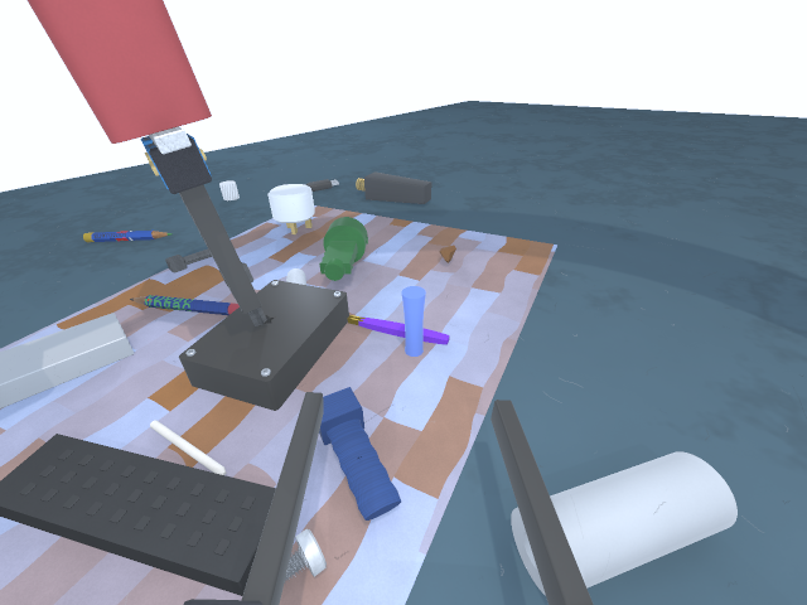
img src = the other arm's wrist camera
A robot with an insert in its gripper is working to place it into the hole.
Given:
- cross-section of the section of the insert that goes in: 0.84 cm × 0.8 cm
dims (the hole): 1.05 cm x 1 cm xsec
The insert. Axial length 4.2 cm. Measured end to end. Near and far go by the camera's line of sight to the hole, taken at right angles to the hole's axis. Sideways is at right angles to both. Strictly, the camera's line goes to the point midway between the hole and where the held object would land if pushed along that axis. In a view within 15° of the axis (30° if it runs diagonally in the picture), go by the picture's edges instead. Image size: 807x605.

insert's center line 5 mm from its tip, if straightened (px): (258, 316)
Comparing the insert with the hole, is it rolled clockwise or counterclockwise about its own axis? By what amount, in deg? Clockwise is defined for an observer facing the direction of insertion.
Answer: Can't tell exactly from this view: probably between 42° clockwise and 0°. A closer look or another angle would help.
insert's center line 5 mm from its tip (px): (257, 316)
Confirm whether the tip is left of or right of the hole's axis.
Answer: left
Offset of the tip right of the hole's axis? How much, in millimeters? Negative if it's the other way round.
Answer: -3.7
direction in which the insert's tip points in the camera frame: [0.18, 0.79, 0.59]
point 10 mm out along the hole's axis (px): (262, 307)
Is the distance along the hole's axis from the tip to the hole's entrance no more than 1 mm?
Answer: yes
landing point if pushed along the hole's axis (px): (260, 323)
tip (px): (260, 322)
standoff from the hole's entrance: 0.7 mm
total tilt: 9°
